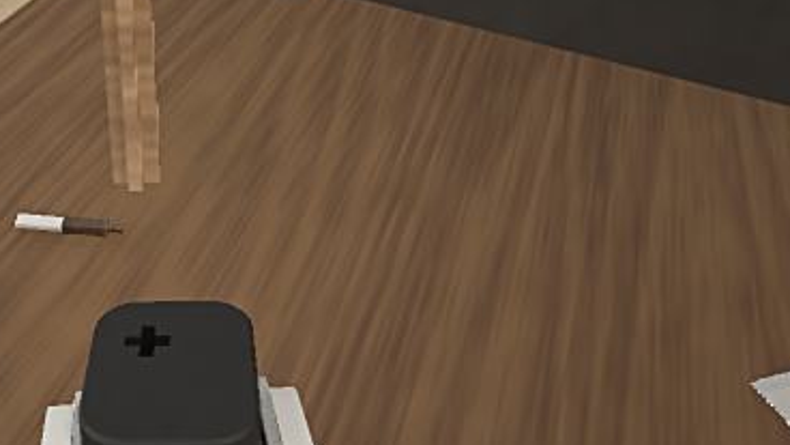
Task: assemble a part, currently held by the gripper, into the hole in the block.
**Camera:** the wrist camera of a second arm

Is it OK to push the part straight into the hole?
Yes. It's lined up and straight, so guide it straight in.

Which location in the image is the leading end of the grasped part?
(137, 181)

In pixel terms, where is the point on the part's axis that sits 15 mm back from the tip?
(131, 91)

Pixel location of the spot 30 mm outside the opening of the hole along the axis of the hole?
(137, 179)

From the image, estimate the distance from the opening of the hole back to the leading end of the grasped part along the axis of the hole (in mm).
29.6

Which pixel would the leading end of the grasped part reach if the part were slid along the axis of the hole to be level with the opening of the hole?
(147, 340)

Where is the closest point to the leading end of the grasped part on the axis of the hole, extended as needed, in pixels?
(137, 181)

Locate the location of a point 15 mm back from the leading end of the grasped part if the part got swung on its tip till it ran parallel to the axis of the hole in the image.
(131, 91)
